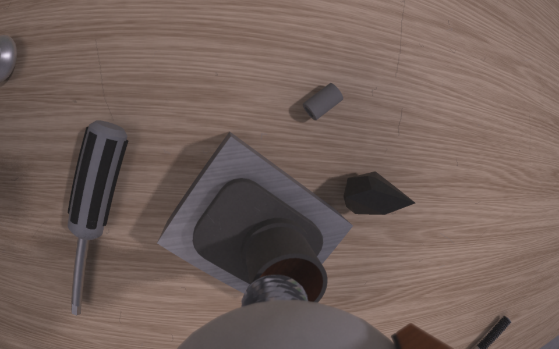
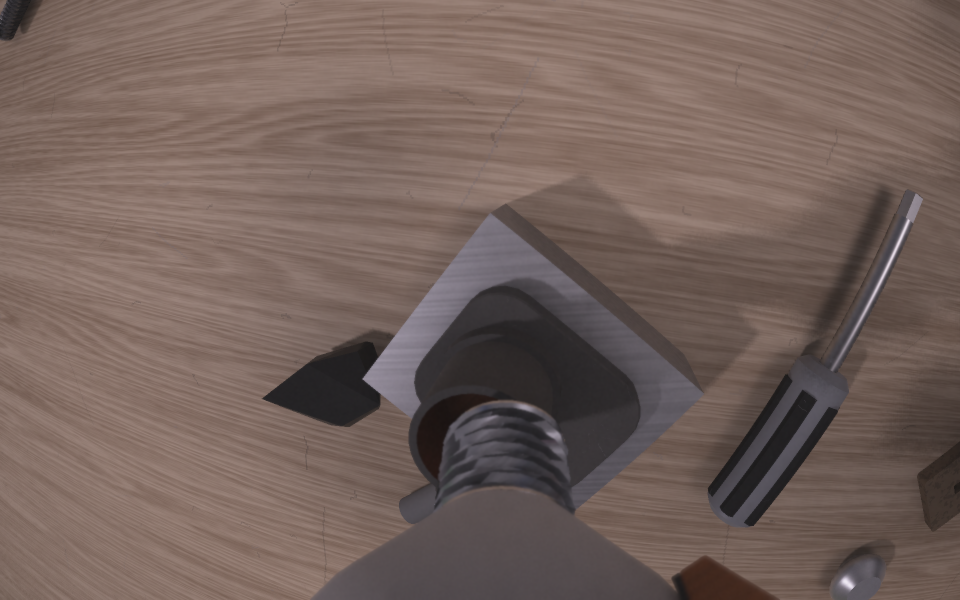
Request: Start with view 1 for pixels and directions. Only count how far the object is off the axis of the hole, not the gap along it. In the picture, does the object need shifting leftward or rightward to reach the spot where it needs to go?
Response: It needs shifting rightward.
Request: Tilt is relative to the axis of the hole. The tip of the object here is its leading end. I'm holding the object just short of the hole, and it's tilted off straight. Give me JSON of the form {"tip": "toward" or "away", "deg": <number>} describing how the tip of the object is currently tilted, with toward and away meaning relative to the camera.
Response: {"tip": "away", "deg": 10}
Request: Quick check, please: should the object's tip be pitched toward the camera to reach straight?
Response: Yes
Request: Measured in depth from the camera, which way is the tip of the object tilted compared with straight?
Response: Away from the camera
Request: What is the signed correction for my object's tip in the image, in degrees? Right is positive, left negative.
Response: -5°
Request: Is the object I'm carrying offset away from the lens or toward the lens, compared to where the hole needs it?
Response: It's offset away from the lens.
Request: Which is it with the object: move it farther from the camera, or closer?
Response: Move it closer to the camera, 1.6 mm.
